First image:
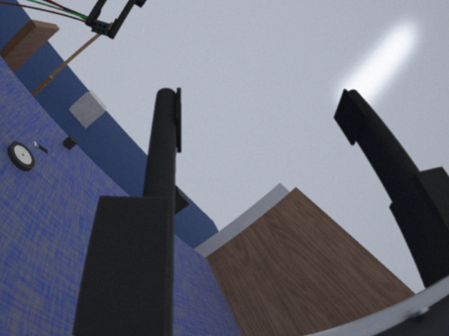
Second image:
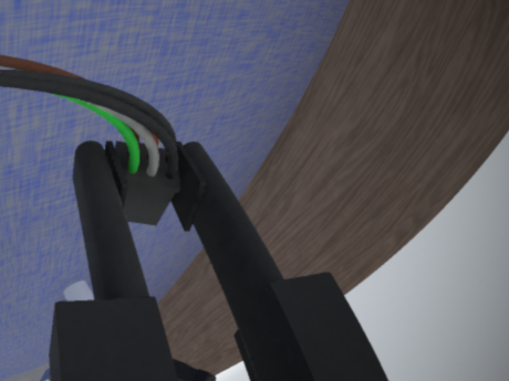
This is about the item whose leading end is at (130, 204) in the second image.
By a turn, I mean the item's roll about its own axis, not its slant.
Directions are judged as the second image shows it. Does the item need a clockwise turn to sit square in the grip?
No

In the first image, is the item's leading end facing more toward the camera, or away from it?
Toward

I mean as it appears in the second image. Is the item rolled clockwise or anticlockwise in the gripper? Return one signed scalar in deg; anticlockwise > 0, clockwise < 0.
-11

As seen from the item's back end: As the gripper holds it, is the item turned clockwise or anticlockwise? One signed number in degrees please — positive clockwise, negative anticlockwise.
+11
